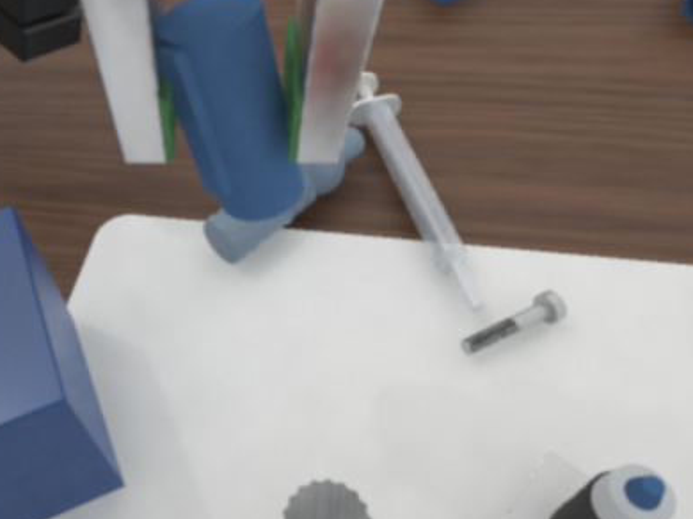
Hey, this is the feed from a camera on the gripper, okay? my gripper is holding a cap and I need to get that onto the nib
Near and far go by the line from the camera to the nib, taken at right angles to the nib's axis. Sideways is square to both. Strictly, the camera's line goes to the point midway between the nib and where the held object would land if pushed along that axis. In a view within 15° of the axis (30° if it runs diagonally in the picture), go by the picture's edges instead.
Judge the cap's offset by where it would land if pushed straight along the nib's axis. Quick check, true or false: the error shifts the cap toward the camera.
False
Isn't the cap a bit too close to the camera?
No
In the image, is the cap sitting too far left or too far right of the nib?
Left
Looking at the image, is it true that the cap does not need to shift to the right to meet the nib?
No
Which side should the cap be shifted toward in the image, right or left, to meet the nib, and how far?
Right, 87.4 mm
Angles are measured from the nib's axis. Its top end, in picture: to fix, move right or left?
right
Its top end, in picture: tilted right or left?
left
